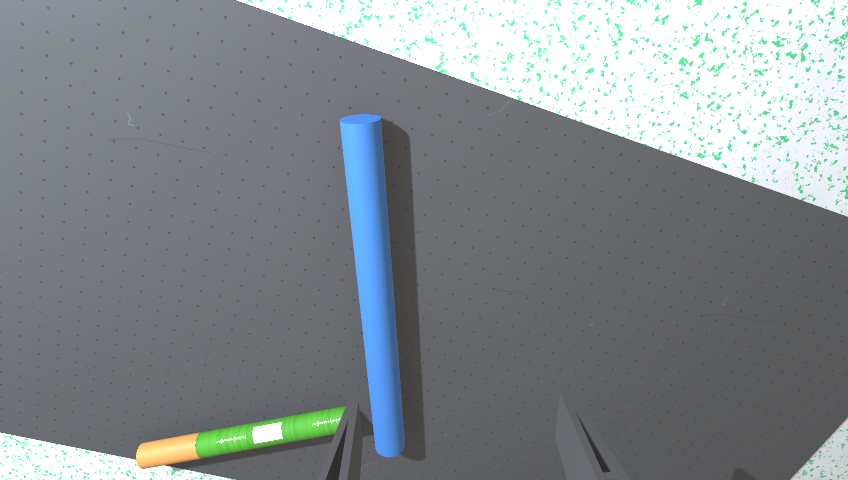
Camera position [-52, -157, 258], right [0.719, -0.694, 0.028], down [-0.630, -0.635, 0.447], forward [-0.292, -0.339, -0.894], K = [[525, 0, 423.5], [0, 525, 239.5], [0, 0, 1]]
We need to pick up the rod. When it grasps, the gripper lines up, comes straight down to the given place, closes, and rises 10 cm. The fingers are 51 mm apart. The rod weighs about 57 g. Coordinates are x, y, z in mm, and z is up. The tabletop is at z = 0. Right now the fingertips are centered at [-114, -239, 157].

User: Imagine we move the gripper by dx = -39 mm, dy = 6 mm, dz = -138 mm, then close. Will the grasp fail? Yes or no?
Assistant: Yes

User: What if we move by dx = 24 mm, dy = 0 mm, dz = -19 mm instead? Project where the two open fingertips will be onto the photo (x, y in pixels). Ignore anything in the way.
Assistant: [424, 325] and [606, 319]

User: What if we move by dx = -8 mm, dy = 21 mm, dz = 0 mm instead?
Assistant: [277, 396] and [481, 389]

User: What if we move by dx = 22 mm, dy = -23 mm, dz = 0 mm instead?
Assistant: [483, 422] and [677, 415]
